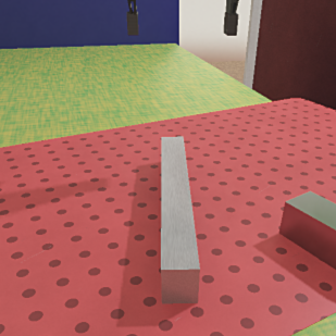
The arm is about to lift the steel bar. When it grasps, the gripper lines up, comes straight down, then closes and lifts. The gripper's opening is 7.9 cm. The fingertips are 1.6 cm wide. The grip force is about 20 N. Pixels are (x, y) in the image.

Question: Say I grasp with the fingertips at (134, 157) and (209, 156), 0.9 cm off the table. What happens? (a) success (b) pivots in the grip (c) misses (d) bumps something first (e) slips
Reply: b
